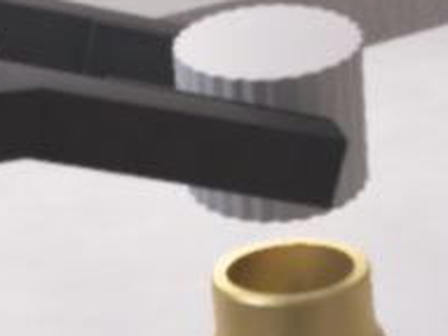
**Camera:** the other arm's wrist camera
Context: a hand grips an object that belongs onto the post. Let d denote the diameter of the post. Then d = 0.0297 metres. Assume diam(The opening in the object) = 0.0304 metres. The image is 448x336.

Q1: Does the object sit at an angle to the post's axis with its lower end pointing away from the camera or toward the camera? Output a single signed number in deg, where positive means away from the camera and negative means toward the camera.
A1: 10
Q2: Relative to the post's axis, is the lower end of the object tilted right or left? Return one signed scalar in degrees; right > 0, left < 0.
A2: -1
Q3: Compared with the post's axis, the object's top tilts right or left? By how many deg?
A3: Right, 1 degree
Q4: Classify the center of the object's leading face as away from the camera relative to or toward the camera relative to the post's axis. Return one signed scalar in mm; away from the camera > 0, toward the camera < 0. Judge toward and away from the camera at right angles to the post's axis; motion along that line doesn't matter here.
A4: 6.0
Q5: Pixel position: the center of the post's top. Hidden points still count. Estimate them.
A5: (289, 267)
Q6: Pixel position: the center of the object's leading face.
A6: (277, 176)
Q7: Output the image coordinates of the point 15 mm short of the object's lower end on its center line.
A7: (271, 103)
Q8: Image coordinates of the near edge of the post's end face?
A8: (293, 299)
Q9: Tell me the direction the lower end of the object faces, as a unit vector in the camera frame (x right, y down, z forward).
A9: [0.09, 0.95, 0.30]
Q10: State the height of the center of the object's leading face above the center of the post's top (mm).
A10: 15.5 mm
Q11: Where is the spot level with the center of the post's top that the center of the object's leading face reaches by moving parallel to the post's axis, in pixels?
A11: (284, 255)
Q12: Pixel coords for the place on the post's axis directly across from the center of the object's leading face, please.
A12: (282, 187)
